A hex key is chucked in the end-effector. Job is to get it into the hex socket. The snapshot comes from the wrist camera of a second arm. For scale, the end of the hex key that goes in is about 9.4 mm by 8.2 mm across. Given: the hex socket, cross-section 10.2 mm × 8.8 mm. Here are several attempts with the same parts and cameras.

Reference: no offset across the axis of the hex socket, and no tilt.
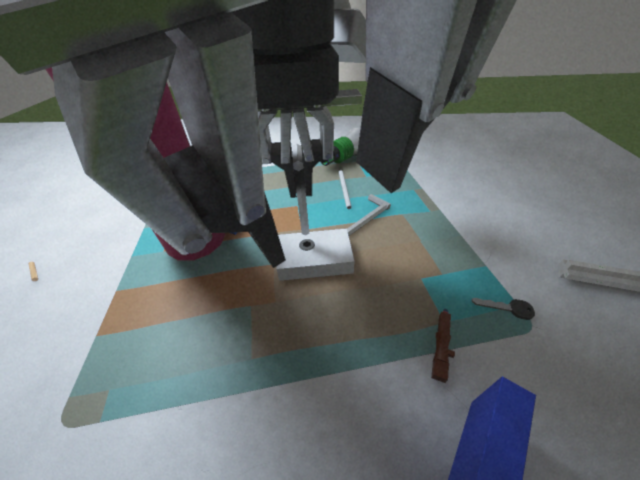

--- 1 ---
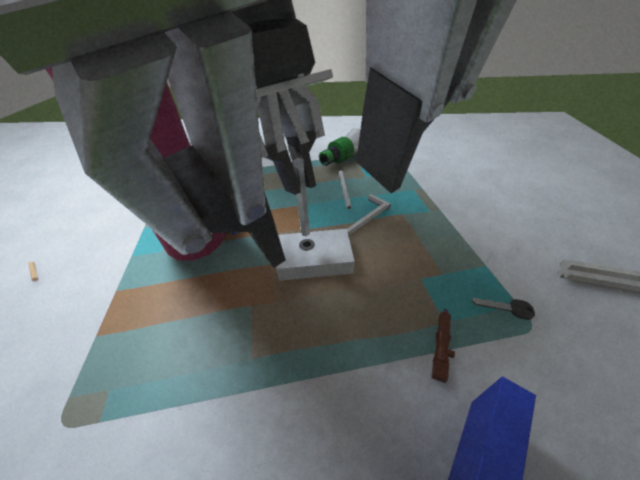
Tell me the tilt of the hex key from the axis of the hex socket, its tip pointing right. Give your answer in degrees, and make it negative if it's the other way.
0

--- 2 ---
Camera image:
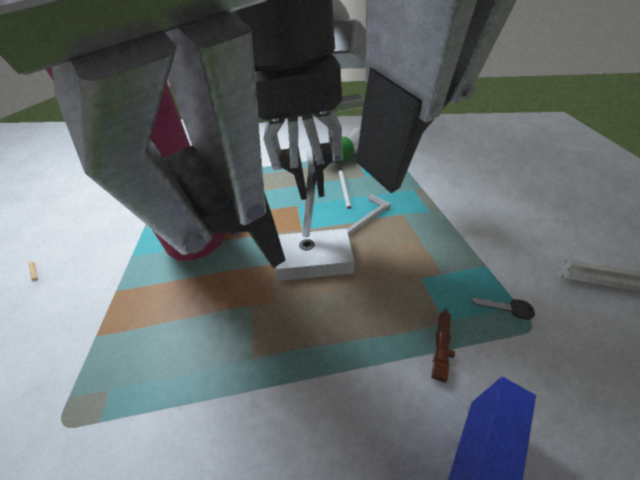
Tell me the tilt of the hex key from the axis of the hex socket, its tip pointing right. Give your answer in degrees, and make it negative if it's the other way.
-9
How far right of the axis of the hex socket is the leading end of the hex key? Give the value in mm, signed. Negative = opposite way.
0
